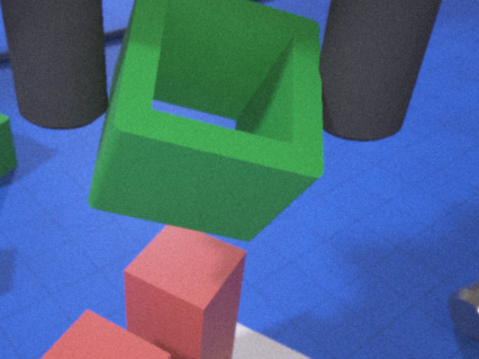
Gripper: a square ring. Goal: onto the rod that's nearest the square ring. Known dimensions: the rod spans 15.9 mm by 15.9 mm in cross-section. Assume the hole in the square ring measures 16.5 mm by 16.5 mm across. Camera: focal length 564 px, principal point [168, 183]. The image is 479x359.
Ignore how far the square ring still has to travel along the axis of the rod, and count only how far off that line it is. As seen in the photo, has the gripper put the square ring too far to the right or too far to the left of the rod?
It has put it too far to the left.
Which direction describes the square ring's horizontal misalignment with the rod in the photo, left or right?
Left
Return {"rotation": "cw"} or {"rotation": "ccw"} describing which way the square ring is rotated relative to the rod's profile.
{"rotation": "ccw"}
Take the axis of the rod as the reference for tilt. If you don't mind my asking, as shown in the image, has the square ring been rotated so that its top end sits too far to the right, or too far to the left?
Its top end sits 16° too far to the right.
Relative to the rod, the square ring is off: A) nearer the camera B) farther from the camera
A
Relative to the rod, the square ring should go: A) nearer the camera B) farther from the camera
B
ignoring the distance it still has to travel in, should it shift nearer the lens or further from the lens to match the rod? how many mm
further from the lens, 2.8 mm
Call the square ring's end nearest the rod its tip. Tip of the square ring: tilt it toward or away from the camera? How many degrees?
Toward, 24°
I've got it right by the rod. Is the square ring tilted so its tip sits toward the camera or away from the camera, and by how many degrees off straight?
Tip away from the camera, 24°
